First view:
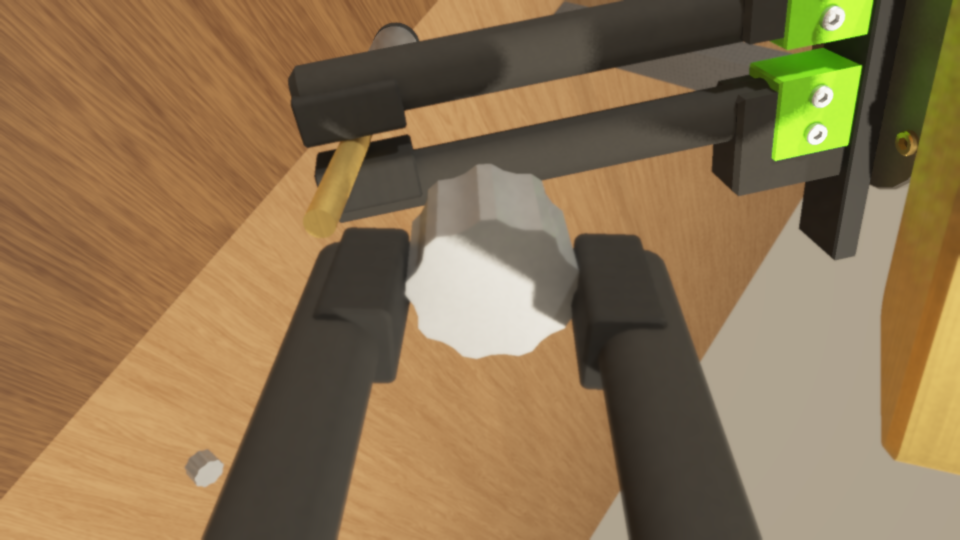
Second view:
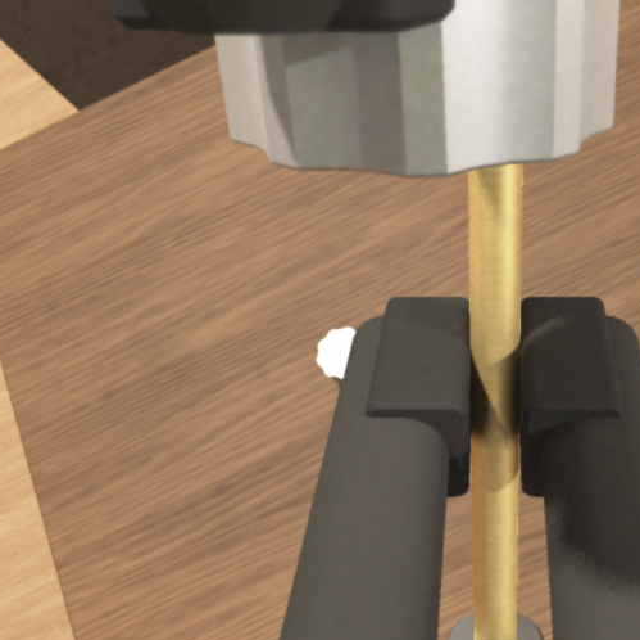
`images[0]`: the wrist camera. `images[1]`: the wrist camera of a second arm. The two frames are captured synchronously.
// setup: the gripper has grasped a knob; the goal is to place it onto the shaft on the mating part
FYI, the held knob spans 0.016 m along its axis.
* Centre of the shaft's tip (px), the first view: [319, 224]
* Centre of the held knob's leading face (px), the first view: [488, 232]
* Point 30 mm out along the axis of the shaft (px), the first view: [262, 355]
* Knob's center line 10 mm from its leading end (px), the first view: [491, 269]
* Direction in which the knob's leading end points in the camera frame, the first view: [-0.04, -0.57, 0.82]
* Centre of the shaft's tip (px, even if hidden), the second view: [495, 85]
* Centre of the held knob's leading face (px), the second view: [424, 125]
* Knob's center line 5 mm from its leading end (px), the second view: [420, 42]
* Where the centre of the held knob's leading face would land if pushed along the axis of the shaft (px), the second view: [424, 139]
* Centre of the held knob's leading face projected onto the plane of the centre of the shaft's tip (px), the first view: [488, 229]
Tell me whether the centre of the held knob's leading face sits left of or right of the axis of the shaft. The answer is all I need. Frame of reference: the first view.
Right
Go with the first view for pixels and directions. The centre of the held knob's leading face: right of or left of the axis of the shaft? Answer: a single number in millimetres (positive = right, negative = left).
25.6
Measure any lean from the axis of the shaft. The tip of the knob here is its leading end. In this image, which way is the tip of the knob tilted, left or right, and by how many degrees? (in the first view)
Left, 4 degrees
